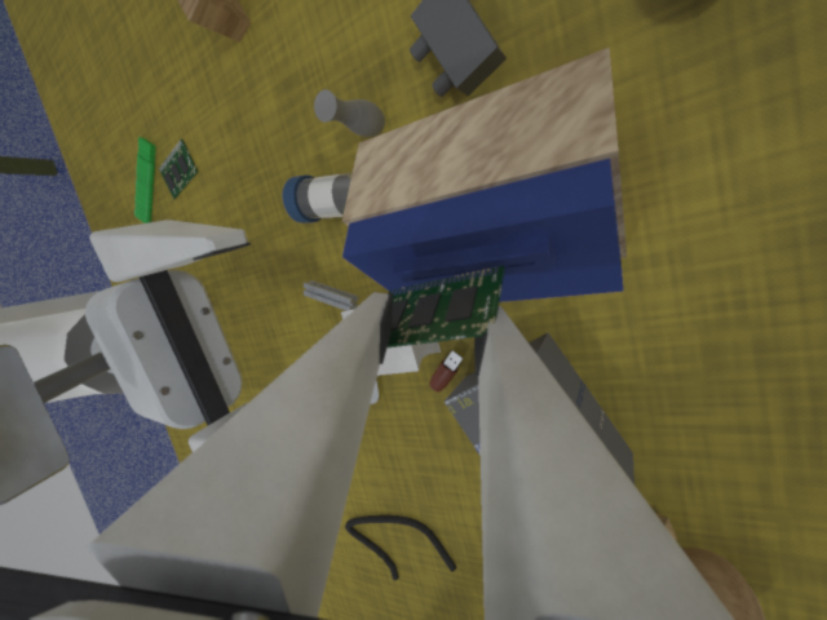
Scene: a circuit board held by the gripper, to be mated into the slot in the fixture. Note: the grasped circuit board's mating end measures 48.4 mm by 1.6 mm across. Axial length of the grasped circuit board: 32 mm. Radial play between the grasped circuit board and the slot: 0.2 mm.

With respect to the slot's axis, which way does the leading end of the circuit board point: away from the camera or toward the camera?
away
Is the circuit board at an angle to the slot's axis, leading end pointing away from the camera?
yes
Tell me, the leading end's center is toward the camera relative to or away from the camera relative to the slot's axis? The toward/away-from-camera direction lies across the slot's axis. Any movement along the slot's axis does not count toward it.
away
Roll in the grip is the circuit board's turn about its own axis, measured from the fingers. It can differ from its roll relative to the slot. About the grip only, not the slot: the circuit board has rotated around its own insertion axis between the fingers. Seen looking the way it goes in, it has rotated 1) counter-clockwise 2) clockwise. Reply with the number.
1
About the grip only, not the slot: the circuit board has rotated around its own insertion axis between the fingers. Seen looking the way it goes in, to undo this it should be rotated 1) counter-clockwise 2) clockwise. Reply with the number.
2
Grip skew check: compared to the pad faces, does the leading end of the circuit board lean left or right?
right
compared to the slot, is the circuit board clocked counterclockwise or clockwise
counterclockwise
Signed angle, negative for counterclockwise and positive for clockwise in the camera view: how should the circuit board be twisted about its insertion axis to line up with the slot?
3°
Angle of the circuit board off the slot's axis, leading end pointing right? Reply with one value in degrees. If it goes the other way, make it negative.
7
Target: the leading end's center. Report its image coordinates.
[442, 280]
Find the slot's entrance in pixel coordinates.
[468, 271]
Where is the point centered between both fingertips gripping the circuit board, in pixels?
[434, 317]
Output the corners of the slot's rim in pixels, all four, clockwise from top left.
[412, 278], [534, 261], [535, 264], [414, 280]
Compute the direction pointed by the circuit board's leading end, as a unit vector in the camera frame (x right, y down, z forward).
[0.26, -0.69, 0.67]
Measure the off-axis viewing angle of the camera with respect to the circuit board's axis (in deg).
42°
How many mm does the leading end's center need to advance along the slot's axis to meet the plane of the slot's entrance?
3 mm
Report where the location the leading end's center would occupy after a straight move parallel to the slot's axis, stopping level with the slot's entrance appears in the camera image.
[443, 272]
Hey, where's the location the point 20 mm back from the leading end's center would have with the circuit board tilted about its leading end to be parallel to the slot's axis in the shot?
[437, 329]
